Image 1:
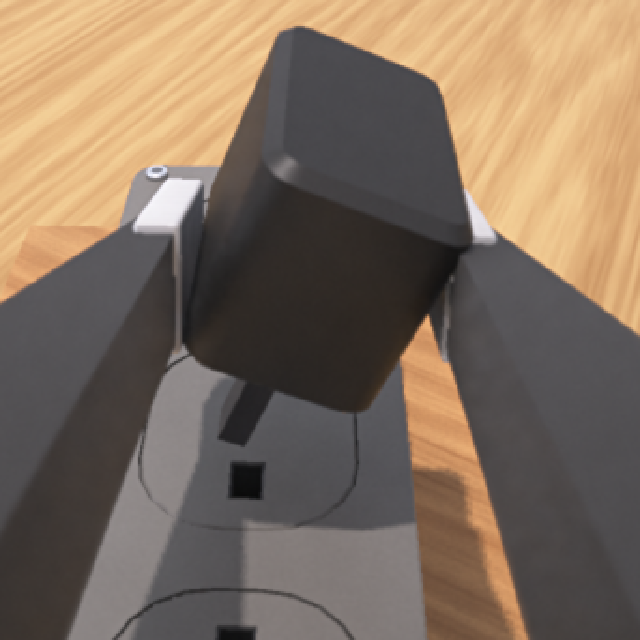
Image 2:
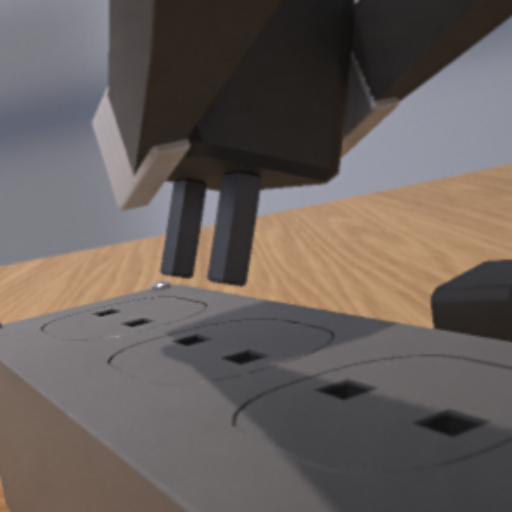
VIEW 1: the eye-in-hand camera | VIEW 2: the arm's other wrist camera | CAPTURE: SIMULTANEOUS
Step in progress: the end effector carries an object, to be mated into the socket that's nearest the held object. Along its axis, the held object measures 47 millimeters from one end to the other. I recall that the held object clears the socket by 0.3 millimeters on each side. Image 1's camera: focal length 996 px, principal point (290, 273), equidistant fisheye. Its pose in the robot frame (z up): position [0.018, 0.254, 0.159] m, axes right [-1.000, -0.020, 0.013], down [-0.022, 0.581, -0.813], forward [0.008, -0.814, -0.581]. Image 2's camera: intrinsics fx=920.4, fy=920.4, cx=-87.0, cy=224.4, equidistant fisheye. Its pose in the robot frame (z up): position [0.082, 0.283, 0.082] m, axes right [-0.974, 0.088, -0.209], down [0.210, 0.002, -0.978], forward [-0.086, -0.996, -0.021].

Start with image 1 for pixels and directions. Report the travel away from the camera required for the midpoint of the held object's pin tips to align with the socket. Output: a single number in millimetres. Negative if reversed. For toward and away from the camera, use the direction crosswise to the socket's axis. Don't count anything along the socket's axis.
1.4
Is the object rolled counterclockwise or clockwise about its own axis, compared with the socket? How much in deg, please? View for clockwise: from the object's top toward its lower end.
1° clockwise
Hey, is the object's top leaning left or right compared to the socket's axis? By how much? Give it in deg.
21° right
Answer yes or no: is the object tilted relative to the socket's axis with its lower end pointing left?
Yes
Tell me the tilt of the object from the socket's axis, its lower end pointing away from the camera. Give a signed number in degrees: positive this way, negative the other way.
1
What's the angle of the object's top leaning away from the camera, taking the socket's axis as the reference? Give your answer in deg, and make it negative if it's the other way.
-1
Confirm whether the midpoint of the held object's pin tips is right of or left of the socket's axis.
Left
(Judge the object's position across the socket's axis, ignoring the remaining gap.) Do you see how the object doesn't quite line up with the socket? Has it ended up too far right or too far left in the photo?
It's ended up too far left.
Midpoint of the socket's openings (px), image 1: (250, 428)
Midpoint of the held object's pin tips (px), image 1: (237, 378)
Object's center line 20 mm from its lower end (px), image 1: (288, 277)
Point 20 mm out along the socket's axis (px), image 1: (248, 329)
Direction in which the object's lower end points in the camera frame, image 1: [-0.38, 0.75, 0.54]
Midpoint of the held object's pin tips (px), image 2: (199, 280)
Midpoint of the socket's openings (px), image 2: (217, 348)
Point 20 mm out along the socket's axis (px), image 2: (195, 229)
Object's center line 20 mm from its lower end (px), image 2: (217, 158)
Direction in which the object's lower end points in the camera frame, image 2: [-0.16, 0.99, -0.01]
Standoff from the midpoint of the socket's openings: 12.0 mm
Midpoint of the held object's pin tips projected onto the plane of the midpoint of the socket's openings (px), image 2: (211, 351)
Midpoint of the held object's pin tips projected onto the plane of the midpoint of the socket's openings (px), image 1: (239, 435)
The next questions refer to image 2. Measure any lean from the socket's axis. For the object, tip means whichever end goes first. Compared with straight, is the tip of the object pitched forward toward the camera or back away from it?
The tip is pitched forward toward the camera.
